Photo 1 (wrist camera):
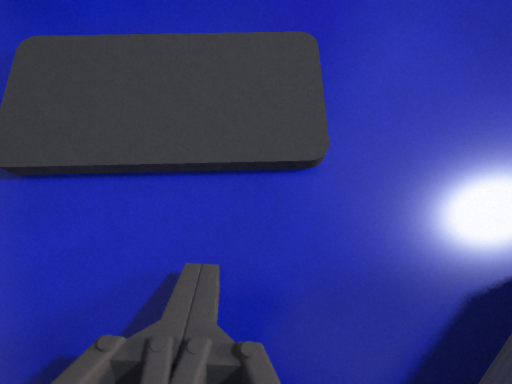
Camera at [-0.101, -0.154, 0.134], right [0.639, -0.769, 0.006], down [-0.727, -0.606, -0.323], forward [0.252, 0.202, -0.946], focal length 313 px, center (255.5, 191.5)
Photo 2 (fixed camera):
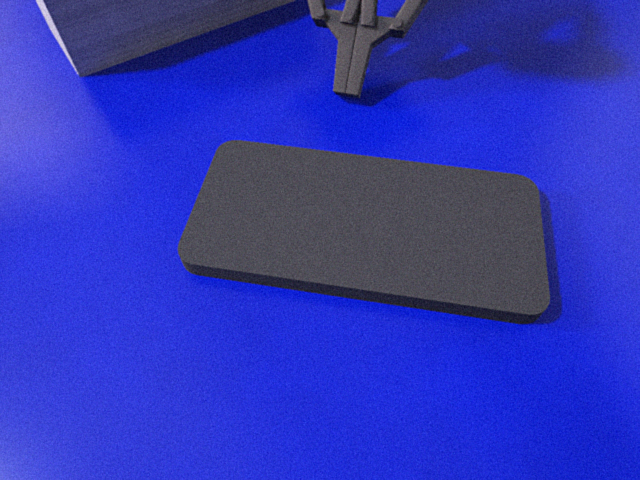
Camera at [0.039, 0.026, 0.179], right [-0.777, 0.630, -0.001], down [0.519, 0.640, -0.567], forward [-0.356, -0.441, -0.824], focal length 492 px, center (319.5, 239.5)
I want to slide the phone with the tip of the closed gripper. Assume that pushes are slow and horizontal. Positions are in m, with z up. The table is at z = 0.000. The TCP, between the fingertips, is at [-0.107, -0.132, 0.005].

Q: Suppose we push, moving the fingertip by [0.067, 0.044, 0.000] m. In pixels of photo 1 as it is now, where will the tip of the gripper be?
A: [229, 103]

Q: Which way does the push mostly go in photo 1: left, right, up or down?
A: up

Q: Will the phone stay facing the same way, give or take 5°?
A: No

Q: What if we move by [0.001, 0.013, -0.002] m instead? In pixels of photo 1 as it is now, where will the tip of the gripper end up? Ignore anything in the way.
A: [182, 252]

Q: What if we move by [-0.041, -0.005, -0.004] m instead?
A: [139, 372]

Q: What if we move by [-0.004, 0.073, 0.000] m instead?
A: [75, 173]

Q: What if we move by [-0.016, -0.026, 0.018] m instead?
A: [219, 364]
